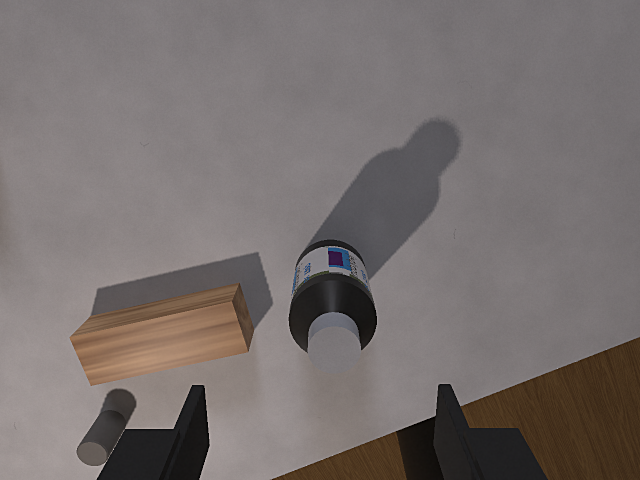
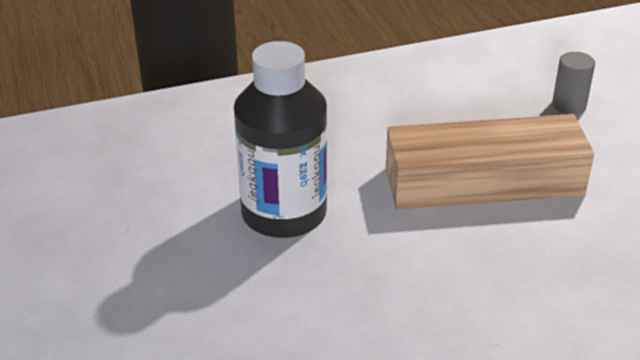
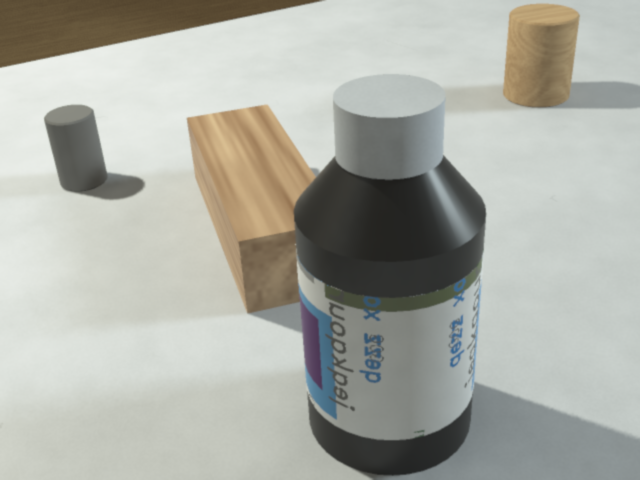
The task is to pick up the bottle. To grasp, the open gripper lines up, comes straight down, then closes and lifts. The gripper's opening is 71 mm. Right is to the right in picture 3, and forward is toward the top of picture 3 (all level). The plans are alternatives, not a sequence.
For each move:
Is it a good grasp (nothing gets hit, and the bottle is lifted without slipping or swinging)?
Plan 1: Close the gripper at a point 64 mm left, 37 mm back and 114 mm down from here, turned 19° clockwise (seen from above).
No.
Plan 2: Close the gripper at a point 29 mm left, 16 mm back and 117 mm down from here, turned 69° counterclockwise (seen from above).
Yes.
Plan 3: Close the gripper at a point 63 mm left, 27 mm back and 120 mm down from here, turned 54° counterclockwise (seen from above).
No.
